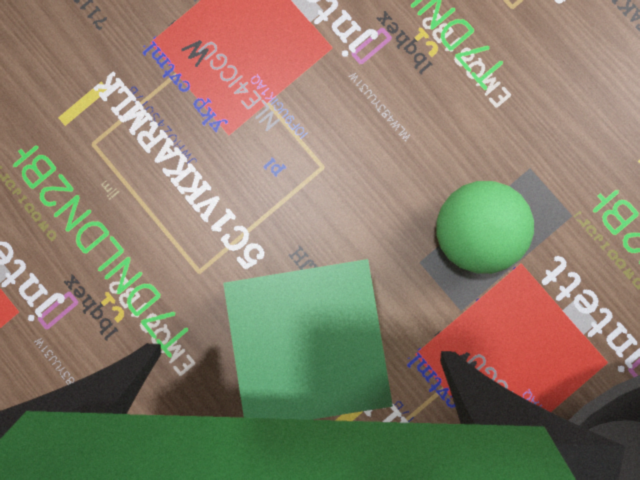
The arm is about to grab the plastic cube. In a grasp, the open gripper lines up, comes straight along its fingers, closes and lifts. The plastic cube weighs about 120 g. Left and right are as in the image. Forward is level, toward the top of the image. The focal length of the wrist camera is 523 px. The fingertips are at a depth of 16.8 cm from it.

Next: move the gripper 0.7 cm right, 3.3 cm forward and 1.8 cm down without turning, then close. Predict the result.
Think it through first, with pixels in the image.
Open fingertips: (197, 248) and (447, 254)
Their height above the table: 4.2 cm
Way in: clear.
The fingers overlap it by 1.0 cm from their tips.
They meet a corner or a slope.
That's too steep for friction to hold.
Answer: It slips out as the fingers close.

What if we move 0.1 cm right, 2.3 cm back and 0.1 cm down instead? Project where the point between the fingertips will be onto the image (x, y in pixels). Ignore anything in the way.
(304, 422)

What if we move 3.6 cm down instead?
(305, 336)

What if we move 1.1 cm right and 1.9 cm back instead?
(334, 411)

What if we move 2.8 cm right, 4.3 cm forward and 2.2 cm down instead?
(380, 222)

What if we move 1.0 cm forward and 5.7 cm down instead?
(308, 307)

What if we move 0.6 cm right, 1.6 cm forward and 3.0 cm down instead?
(320, 296)

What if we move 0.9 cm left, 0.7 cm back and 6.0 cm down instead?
(288, 345)
